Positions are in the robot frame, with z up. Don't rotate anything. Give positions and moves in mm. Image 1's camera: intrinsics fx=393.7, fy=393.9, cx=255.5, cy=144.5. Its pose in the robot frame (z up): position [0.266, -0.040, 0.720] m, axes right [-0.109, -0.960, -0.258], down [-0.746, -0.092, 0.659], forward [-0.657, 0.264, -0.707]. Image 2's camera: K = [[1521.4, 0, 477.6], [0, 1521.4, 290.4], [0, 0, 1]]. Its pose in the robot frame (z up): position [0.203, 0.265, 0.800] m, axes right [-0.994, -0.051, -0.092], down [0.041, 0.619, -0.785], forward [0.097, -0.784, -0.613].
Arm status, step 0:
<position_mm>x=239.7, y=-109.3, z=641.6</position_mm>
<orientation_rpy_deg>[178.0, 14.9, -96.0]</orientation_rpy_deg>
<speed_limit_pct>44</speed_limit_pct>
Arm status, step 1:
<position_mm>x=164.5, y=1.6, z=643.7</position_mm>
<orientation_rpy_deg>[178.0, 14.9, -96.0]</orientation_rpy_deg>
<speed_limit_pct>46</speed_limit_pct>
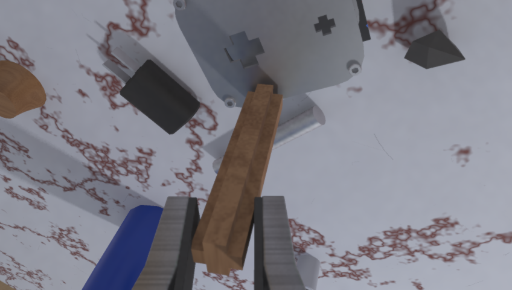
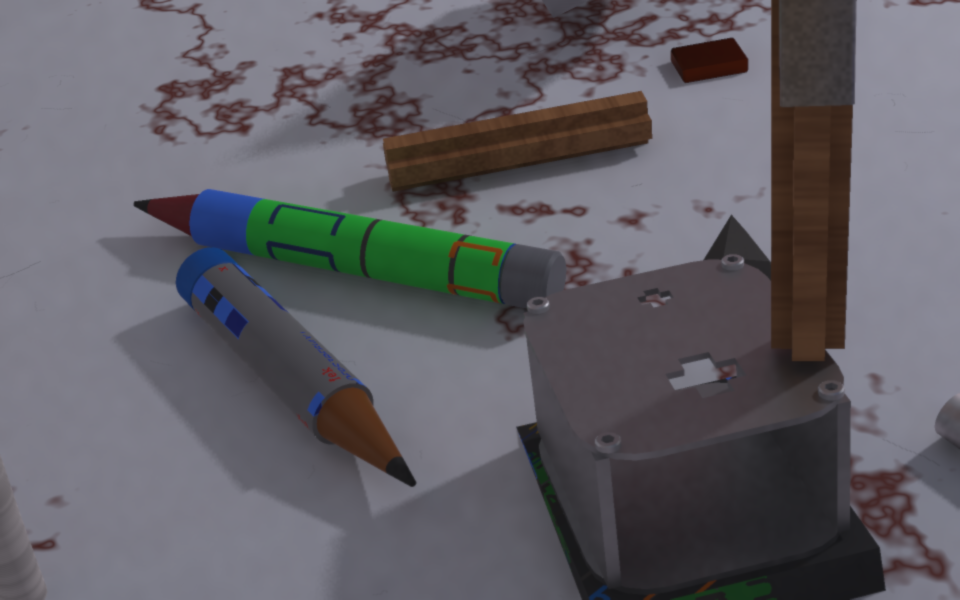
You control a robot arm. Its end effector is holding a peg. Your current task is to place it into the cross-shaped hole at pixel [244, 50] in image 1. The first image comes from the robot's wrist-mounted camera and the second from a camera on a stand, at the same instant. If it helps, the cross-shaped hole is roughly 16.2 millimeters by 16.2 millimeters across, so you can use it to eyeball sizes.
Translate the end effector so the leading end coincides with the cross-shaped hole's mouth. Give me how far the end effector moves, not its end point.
x=22.8, y=7.6, z=-2.5
